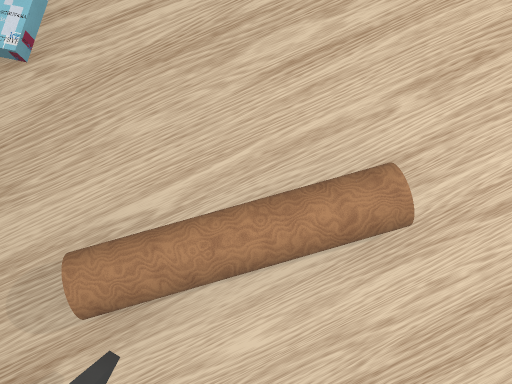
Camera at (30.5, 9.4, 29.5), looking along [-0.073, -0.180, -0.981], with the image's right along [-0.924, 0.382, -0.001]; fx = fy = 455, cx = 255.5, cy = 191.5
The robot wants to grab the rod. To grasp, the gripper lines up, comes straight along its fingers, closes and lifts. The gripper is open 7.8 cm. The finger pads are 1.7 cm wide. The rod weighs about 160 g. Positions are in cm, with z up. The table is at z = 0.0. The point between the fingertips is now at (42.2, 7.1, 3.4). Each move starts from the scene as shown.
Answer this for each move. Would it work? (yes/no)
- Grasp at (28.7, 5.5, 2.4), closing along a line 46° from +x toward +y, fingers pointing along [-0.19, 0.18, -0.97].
no
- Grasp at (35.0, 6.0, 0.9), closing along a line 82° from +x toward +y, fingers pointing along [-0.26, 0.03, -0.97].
yes
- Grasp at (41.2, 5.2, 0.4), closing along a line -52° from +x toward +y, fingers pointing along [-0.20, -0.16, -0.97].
no
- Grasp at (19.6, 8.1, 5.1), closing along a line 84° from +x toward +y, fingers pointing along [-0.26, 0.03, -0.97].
no
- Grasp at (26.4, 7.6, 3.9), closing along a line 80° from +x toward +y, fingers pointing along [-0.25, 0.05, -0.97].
no
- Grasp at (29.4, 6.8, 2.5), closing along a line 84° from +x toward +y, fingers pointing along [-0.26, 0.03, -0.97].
yes
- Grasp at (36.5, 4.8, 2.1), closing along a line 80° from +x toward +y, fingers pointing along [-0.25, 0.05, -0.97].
yes
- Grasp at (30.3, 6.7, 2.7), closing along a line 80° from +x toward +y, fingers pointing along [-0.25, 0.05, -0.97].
yes
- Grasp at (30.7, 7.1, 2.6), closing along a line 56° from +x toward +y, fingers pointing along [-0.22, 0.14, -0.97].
no
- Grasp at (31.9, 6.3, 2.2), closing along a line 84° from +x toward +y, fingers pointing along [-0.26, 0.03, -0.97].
yes
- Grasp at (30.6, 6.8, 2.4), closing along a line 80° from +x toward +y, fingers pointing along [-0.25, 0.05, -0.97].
yes
